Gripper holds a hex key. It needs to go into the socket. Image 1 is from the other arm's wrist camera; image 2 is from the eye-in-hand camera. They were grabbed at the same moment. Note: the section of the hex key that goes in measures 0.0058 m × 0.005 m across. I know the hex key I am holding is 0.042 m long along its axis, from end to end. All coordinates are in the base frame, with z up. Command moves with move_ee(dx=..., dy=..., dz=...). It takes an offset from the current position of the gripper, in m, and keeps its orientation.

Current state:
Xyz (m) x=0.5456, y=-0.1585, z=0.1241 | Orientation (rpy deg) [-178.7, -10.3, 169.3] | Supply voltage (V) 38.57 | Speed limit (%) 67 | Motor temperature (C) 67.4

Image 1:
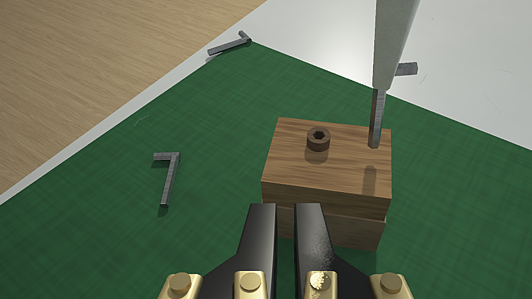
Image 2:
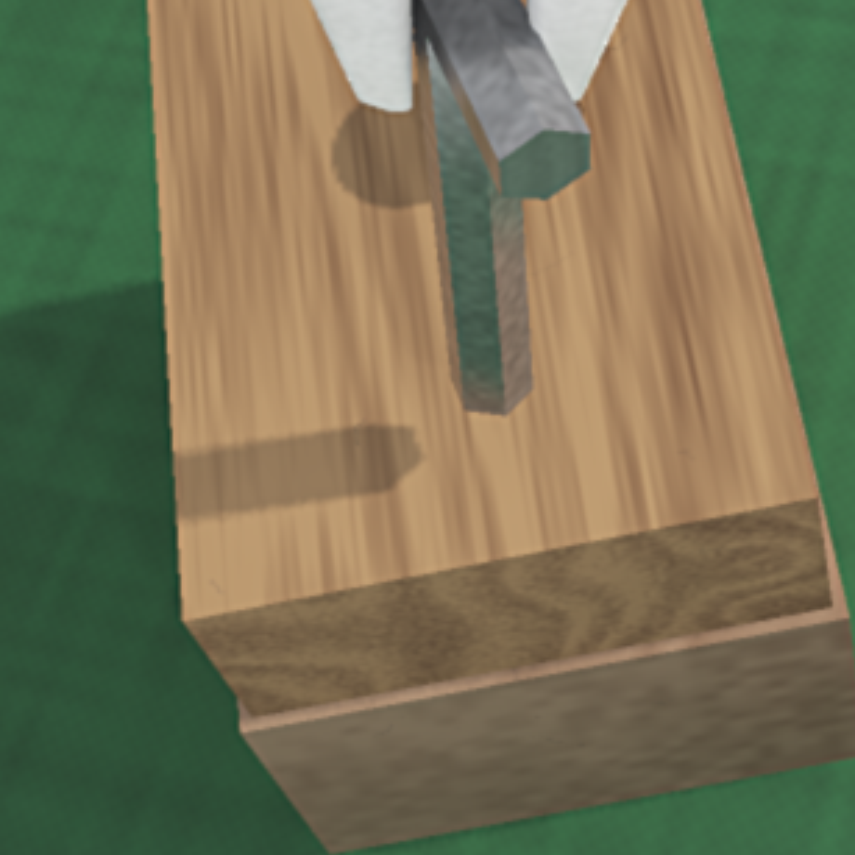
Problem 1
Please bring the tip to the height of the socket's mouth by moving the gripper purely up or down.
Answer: move_ee(dx=0.0000, dy=0.0000, dz=-0.0005)

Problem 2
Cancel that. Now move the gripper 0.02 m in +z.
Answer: move_ee(dx=0.0000, dy=0.0000, dz=0.0200)
